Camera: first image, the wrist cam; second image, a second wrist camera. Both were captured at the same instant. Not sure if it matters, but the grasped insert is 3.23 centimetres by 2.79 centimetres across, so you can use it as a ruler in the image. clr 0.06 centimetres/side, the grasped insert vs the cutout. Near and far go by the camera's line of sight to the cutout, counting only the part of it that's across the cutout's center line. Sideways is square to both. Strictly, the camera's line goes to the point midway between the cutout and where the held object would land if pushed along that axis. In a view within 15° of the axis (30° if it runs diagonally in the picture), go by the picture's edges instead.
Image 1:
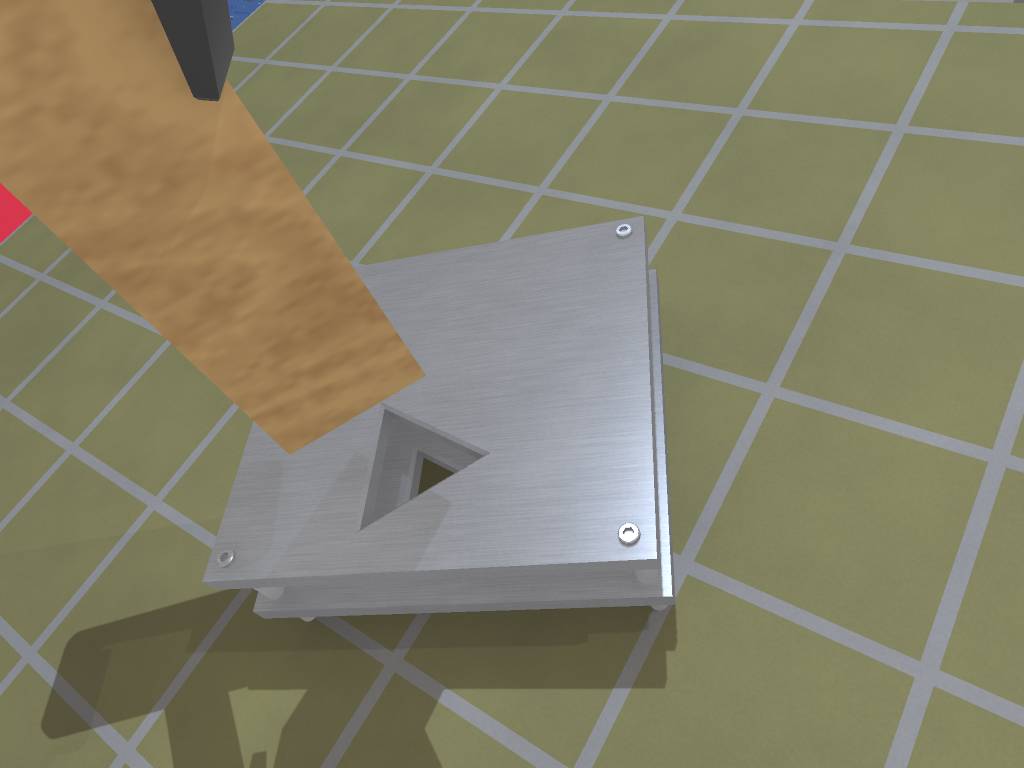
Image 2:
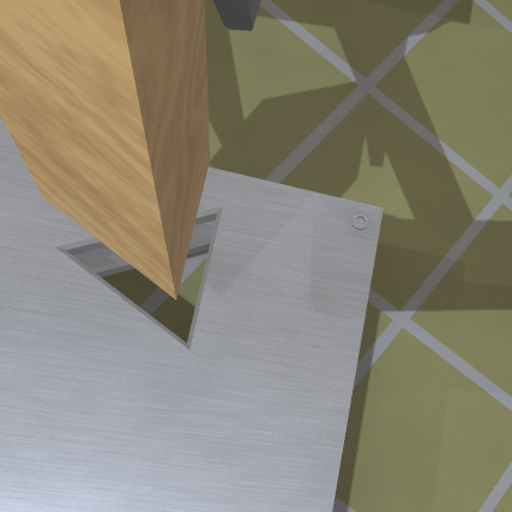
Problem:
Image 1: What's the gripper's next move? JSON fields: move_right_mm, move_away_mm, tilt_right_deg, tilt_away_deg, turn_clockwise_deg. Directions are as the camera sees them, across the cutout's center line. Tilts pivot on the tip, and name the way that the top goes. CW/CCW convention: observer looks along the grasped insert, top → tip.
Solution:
{"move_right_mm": -0.4, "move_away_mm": 0.4, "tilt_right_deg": 0, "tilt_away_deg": 0, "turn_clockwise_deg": 0}
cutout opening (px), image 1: [407, 460]
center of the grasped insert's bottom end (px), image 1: [346, 385]
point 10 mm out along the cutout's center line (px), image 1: [390, 440]
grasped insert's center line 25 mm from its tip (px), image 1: [284, 311]
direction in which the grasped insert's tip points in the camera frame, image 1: [0.29, 0.57, 0.77]
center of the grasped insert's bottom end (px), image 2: [145, 217]
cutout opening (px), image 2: [158, 266]
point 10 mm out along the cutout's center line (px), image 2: [155, 253]
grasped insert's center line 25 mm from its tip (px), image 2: [133, 168]
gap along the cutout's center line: 33 mm
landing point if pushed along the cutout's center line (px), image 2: [155, 266]
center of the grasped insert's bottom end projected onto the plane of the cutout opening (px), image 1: [409, 460]
